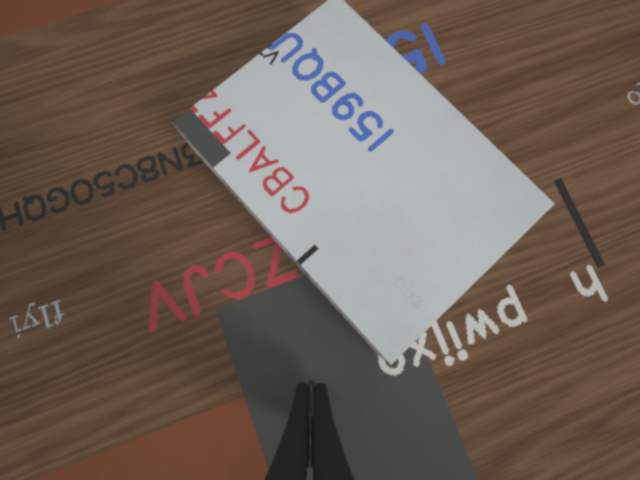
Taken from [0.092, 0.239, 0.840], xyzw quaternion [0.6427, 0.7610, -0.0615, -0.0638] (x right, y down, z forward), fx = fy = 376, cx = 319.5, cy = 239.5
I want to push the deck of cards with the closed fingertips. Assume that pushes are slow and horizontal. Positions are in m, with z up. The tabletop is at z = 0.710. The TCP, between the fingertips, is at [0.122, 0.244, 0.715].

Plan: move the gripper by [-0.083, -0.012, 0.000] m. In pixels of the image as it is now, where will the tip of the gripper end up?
[318, 151]

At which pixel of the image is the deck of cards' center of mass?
[357, 173]

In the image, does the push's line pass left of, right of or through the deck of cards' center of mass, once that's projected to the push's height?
Left of it

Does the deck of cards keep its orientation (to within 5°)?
No.
